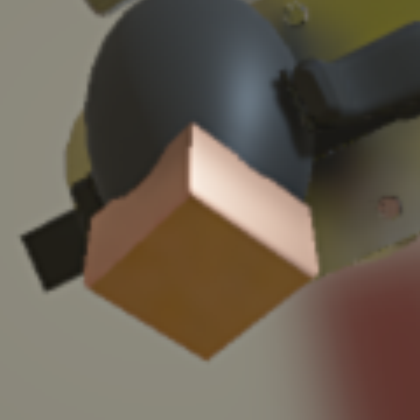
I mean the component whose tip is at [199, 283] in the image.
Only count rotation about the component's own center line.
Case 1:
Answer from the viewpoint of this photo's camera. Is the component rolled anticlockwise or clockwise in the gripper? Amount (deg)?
anticlockwise, 17°
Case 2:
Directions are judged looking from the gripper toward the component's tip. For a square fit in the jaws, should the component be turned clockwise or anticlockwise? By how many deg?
anticlockwise, 17°
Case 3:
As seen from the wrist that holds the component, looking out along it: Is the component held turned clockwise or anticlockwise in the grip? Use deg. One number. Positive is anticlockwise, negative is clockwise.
-17
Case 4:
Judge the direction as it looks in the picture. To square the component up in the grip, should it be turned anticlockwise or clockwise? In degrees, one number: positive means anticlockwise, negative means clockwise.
-17
